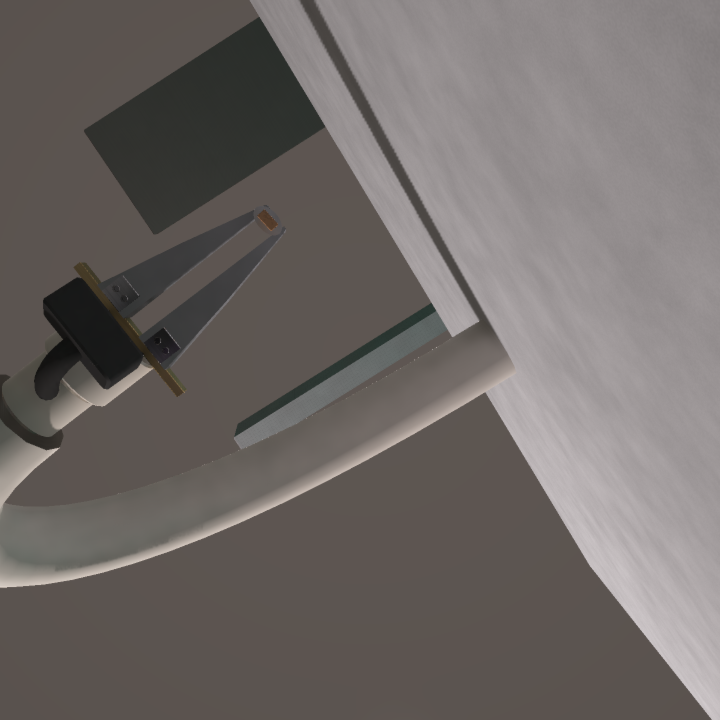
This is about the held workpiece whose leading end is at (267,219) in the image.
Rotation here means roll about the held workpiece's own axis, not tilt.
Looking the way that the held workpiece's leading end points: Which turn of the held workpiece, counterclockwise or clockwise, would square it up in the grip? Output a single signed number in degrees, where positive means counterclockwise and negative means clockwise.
6
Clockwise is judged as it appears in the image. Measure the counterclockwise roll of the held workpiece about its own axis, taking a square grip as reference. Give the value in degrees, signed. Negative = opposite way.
6
